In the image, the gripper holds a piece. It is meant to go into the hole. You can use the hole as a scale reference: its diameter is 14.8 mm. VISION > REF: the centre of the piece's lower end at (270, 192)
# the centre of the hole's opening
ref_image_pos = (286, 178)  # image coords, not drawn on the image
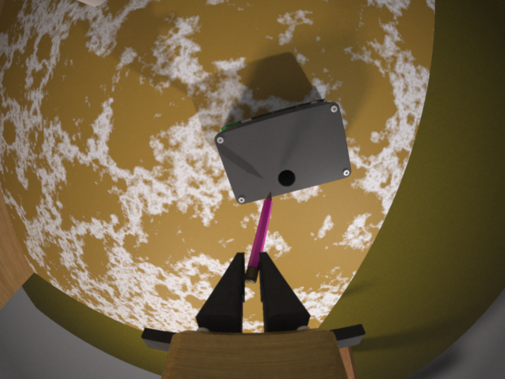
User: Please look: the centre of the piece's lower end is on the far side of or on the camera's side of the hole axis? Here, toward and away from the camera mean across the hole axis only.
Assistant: far side

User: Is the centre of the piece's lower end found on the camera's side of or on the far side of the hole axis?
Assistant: far side

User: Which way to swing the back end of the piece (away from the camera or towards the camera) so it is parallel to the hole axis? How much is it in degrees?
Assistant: 10.5° towards

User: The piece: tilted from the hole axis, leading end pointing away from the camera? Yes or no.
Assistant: no

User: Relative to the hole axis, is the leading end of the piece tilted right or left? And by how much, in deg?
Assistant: 9.1° right

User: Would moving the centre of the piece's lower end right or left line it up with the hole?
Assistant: right

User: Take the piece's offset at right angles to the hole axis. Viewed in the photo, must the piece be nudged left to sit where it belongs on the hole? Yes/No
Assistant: No
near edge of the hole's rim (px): (285, 170)
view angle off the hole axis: 20.6°
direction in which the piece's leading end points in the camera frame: [0.19, -0.56, 0.80]
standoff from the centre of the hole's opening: 10 mm
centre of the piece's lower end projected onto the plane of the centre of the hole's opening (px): (270, 187)
